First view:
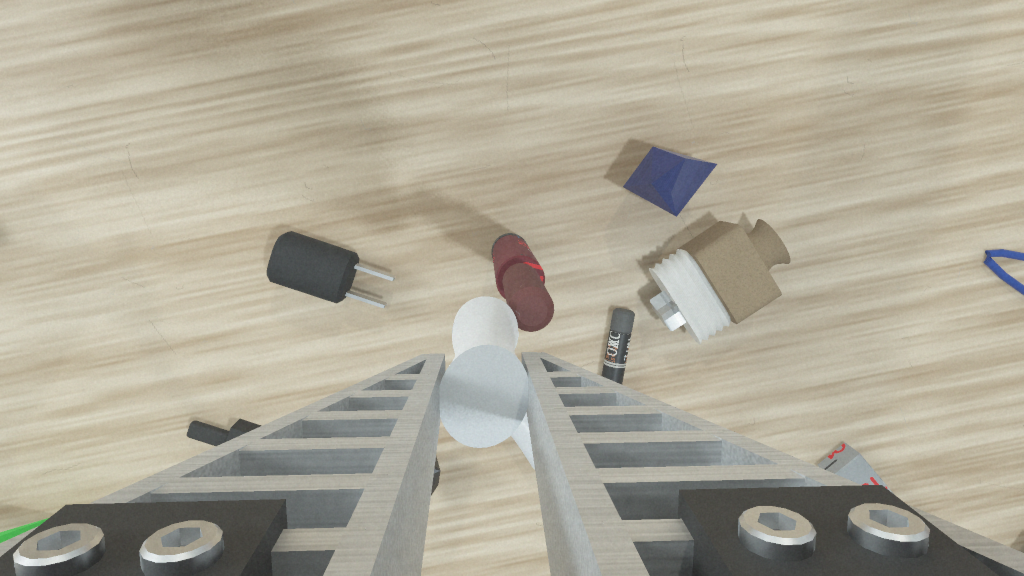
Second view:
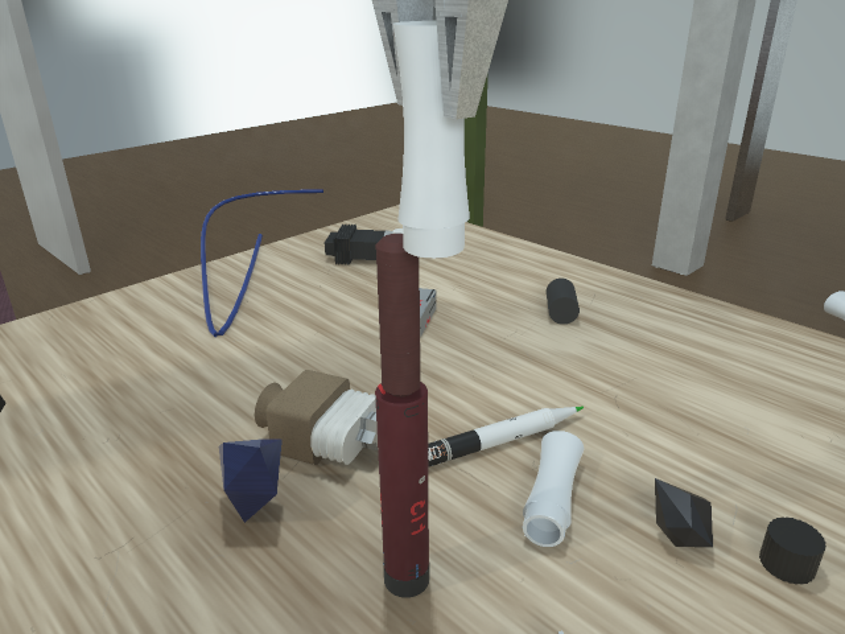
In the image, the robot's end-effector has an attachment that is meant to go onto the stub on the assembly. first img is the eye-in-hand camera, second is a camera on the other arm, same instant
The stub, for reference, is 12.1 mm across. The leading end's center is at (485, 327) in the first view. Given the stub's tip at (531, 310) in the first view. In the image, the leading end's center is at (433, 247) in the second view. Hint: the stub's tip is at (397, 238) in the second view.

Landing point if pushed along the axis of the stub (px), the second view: (433, 247)
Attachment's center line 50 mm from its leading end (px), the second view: (434, 46)
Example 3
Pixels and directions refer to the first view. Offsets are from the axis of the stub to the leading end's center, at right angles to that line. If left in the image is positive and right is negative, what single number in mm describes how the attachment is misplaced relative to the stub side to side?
+12.0 mm
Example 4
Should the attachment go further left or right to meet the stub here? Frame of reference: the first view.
right
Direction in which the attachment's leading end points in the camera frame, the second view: [0.01, 0.88, 0.47]
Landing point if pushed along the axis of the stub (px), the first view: (485, 327)
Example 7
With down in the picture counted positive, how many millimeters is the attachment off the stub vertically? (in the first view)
4.2 mm
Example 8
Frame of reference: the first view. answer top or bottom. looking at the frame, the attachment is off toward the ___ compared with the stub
bottom
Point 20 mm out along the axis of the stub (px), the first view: (538, 328)
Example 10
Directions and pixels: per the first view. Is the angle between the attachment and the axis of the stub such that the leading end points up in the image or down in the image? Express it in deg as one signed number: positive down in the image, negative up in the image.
0.2
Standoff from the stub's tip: 0.2 mm
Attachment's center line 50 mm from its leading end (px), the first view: (484, 387)
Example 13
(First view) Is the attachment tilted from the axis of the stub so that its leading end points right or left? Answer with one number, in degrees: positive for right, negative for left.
0.6
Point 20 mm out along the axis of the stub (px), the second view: (395, 167)
